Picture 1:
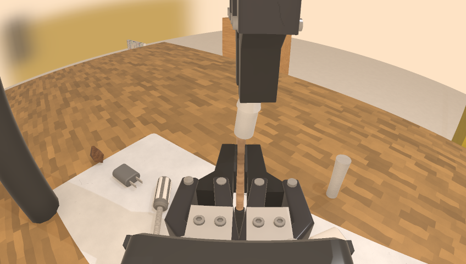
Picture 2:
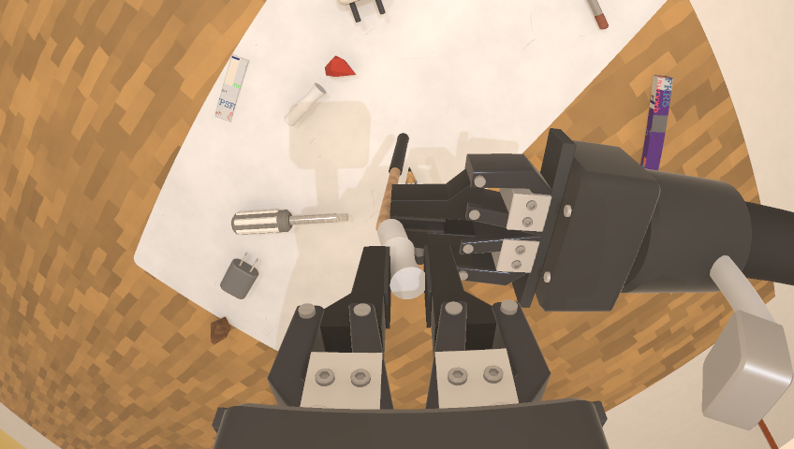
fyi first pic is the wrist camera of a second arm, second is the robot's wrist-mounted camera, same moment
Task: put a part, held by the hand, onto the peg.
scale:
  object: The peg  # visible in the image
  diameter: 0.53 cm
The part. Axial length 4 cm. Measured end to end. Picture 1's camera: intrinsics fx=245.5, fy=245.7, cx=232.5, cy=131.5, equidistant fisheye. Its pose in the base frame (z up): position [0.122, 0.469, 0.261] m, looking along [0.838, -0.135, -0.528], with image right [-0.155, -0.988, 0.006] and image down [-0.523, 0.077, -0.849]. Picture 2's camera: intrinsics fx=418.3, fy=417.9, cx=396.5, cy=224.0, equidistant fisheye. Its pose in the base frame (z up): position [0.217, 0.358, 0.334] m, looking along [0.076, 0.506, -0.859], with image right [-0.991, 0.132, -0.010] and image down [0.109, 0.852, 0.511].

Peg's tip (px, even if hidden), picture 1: (241, 134)
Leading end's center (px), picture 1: (243, 132)
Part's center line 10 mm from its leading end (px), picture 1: (246, 118)
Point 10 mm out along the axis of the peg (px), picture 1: (241, 118)
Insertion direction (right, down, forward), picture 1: [0.00, 0.89, 0.46]
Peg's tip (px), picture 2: (381, 228)
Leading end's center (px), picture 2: (390, 230)
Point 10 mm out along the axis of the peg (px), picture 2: (378, 241)
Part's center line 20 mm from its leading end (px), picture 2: (398, 254)
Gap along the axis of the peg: 2.8 mm
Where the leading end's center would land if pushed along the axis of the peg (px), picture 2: (391, 227)
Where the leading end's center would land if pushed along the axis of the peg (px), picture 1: (243, 137)
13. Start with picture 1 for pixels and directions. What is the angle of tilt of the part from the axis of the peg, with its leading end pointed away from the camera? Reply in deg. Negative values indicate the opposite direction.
14
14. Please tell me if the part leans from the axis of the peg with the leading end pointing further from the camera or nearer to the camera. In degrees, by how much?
14° further
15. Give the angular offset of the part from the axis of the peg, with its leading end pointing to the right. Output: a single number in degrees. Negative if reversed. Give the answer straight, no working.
-7
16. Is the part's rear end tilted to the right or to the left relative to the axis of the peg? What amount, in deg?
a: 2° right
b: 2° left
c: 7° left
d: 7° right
d
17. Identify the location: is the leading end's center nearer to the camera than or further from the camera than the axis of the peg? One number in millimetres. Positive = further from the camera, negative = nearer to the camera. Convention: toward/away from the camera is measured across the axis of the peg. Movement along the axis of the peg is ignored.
-3.7
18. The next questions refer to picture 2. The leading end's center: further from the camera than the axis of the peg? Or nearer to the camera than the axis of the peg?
Nearer
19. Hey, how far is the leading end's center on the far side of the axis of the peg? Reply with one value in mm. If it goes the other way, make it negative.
-1.7
